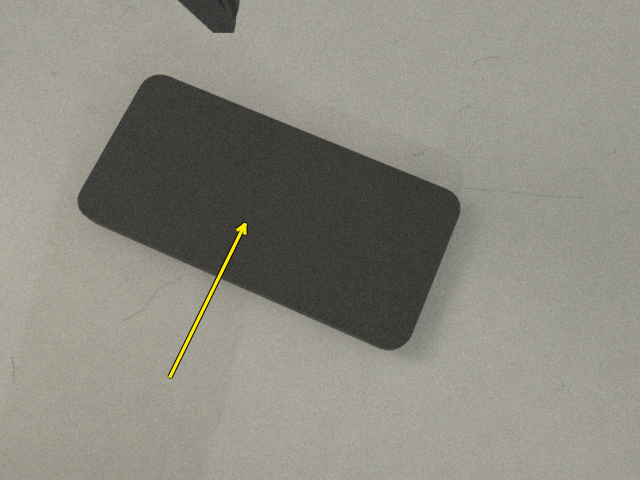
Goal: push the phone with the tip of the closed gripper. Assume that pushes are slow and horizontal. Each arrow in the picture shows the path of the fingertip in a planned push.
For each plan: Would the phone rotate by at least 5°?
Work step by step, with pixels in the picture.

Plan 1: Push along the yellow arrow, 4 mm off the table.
Center of mass: (269, 206)
Path: (170, 376) to (244, 224)
Looking along the push, its line passes 7 mm left of the center of mass.
Pushing on the left turns it clockwise.
Answer: Yes
